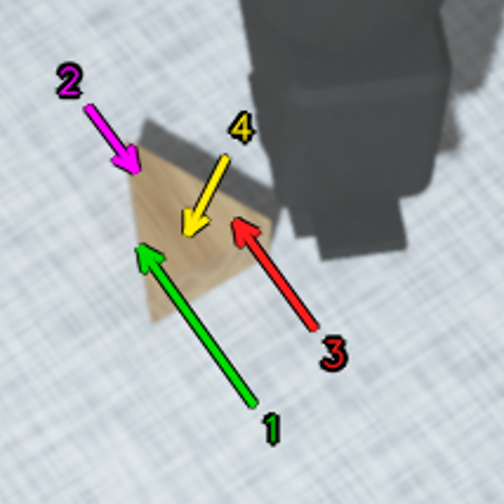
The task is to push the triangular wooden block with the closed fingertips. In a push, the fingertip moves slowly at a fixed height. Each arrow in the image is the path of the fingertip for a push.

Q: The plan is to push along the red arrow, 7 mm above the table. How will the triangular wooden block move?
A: It slides, and turns counterclockwise by about 40° (seen from above).
